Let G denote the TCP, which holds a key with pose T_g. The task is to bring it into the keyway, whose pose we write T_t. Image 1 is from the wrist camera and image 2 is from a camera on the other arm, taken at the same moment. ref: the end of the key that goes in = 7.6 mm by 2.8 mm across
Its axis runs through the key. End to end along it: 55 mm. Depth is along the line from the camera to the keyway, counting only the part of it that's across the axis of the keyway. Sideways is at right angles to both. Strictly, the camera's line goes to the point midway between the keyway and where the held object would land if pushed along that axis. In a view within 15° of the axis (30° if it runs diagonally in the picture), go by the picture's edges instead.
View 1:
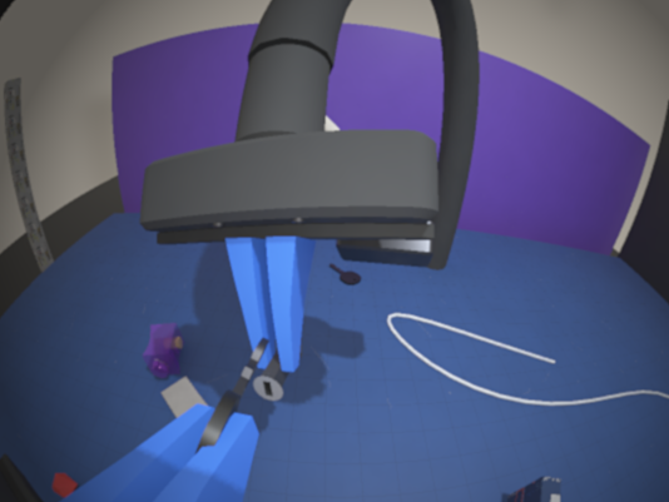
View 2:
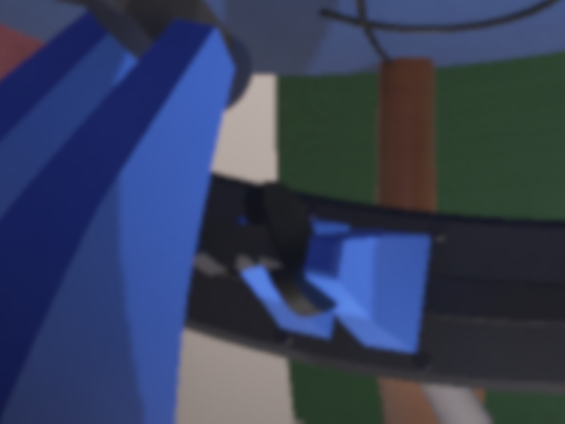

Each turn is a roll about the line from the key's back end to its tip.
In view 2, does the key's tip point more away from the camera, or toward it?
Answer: toward

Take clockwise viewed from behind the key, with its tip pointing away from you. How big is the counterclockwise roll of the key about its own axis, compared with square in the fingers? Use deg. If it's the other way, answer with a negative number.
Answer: -30
